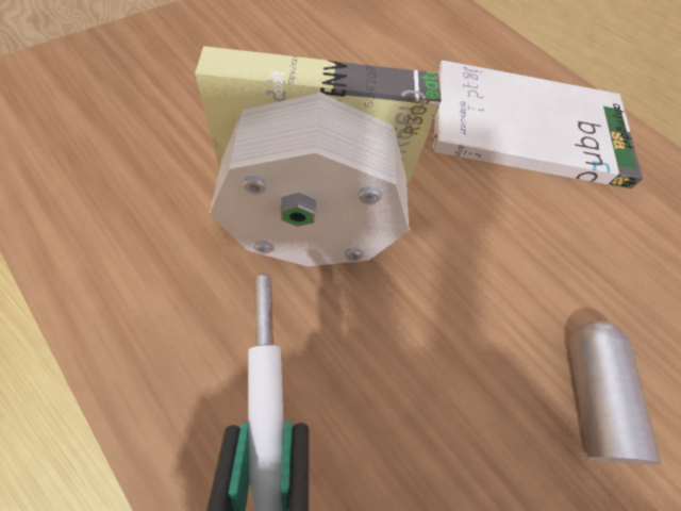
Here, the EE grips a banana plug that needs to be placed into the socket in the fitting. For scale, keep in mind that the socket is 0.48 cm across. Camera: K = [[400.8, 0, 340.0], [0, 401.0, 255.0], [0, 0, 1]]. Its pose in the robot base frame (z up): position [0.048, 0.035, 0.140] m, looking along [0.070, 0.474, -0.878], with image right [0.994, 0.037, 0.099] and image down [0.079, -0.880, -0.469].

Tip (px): (263, 276)
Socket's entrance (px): (297, 217)
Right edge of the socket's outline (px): (305, 218)
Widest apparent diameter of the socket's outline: 17 px
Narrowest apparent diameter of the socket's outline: 9 px
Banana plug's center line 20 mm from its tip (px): (264, 358)
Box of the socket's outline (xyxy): [289, 212, 305, 221]
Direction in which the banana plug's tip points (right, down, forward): [-0.10, -0.89, 0.44]
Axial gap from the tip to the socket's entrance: 21.7 mm
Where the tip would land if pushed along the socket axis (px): (273, 203)
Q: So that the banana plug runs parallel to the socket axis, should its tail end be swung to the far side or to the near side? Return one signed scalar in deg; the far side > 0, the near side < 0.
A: -0.5
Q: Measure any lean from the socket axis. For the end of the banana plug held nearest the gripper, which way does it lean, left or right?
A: right
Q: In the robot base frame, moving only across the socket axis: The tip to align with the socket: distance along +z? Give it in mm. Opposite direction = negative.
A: -5.8
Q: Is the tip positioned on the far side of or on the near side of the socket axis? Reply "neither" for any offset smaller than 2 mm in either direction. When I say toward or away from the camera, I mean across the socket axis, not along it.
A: Near side
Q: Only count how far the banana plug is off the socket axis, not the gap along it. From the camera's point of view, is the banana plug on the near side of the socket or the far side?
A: The near side.
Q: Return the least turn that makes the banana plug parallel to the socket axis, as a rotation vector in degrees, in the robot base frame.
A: [-1, 0, -8]
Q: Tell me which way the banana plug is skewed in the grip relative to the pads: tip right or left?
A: Left
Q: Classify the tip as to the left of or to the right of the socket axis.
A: Left
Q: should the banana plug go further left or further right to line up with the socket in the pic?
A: further right
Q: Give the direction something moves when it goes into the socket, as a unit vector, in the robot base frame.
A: [0.00, 1.00, 0.00]
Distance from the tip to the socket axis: 8.8 mm
